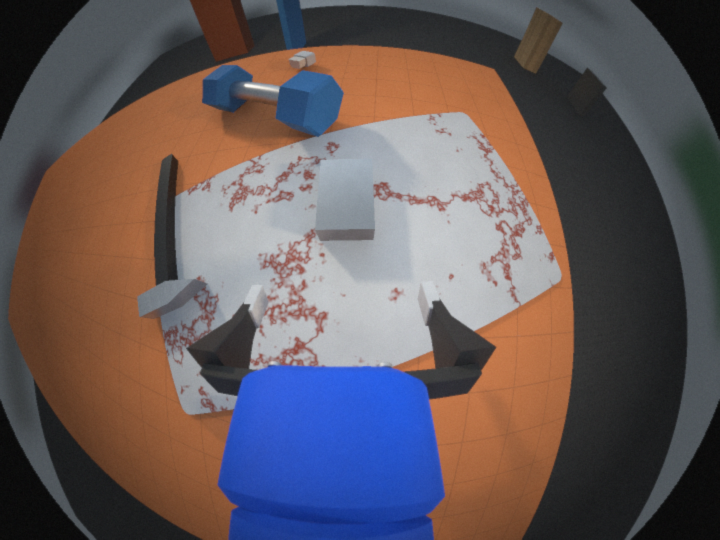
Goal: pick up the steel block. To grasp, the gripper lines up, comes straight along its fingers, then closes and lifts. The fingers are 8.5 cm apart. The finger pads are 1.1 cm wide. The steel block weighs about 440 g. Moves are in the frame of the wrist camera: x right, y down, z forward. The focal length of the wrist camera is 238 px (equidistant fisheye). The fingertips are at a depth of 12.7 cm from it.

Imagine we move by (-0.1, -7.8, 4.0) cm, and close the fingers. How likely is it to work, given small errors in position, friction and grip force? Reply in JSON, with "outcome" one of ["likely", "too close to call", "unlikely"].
{"outcome": "too close to call"}

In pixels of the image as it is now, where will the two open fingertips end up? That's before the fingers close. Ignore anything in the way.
(289, 184) and (402, 180)
